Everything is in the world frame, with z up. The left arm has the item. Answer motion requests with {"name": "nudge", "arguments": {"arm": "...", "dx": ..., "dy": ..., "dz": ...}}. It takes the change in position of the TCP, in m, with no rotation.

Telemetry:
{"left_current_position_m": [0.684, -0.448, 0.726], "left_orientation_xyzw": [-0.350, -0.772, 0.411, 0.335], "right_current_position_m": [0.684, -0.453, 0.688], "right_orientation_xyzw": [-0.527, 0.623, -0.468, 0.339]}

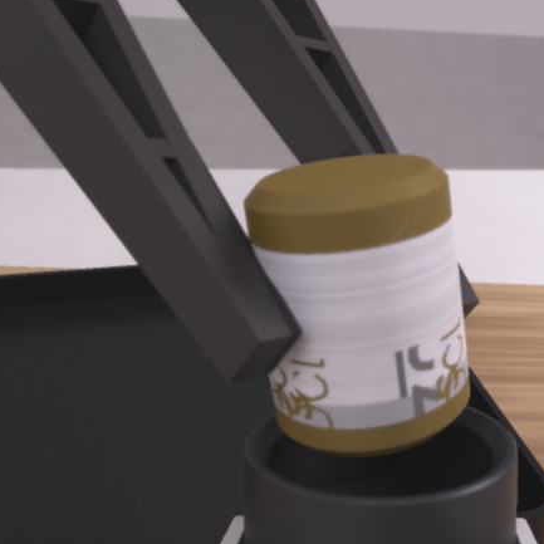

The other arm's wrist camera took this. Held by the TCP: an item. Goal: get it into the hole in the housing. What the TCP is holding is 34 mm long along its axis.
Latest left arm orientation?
[-0.350, -0.772, 0.411, 0.335]

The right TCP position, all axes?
[0.684, -0.453, 0.688]
